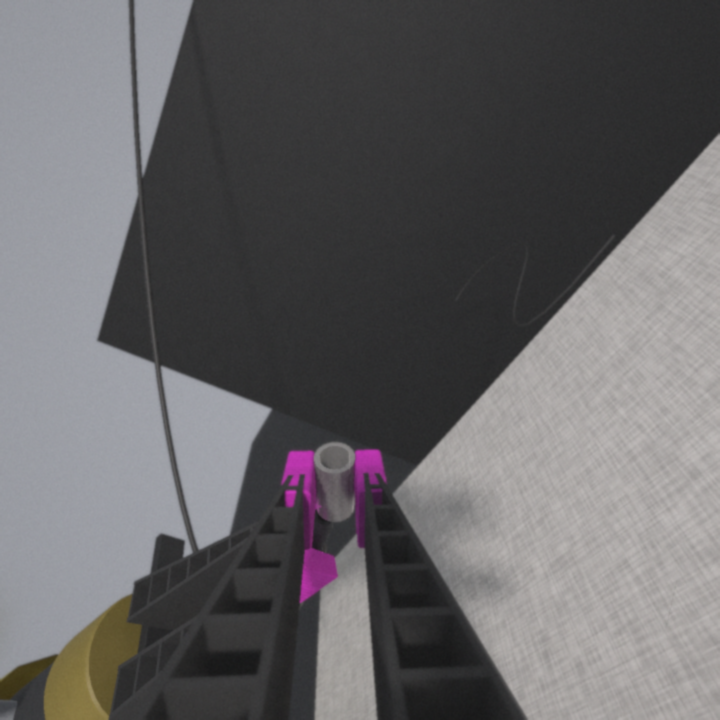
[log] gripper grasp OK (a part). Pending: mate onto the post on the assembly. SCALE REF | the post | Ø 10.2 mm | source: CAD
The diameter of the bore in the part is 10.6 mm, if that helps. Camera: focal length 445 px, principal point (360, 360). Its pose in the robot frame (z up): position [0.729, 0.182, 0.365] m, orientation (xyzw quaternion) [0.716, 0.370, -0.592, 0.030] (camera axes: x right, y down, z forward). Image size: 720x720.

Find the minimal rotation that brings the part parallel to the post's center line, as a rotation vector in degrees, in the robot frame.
[-16, 0, 0]
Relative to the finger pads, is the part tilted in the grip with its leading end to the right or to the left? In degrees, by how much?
0°
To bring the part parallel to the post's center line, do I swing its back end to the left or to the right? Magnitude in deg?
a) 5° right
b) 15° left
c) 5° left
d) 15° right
d
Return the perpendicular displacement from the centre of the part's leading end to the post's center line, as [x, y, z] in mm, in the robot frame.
[-1.3, -0.5, 2.3]
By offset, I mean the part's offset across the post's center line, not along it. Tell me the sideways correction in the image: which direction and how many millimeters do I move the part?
Left, 2.7 mm
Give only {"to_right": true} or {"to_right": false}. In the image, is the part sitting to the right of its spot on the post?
{"to_right": true}
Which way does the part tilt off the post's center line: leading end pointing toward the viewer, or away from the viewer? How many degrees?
away, 6°
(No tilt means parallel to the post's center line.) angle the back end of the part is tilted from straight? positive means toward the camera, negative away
+6°
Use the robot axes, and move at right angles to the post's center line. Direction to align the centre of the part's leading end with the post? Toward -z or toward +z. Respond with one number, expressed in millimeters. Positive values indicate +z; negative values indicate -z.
2.3
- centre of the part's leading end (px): (335, 506)
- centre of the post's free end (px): (323, 515)
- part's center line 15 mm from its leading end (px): (335, 479)
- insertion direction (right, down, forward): [-0.30, 0.79, 0.53]
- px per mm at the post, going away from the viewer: 2.2
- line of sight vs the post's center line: 38°
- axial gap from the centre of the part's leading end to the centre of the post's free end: 8.6 mm
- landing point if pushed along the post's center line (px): (329, 519)
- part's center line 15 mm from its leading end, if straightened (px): (346, 480)
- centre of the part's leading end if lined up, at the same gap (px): (329, 502)
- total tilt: 16°
